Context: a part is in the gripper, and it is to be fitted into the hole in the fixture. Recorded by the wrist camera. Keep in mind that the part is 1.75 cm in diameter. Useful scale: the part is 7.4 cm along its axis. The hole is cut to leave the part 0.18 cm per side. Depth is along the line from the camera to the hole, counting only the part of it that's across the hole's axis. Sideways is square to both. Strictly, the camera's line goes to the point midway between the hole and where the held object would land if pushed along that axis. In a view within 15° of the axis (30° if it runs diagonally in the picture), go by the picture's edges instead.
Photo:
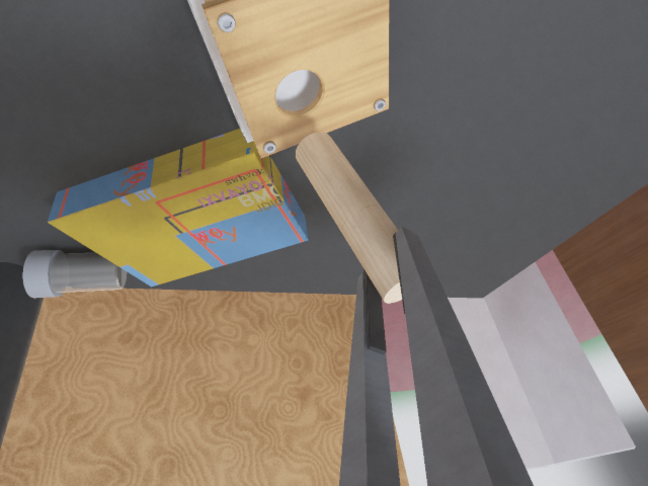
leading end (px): (314, 149)
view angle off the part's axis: 48 degrees
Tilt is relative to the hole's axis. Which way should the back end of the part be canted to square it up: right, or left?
It should be canted left.
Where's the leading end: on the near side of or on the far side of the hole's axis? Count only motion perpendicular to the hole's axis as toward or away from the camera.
far side
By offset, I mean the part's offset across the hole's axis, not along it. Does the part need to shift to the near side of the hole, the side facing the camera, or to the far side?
near
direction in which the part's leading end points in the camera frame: [-0.44, -0.74, 0.51]
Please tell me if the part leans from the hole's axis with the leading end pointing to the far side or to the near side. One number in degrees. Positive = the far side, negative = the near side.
-3
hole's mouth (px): (300, 94)
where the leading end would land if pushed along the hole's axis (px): (301, 126)
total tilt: 4 degrees
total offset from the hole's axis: 16 mm
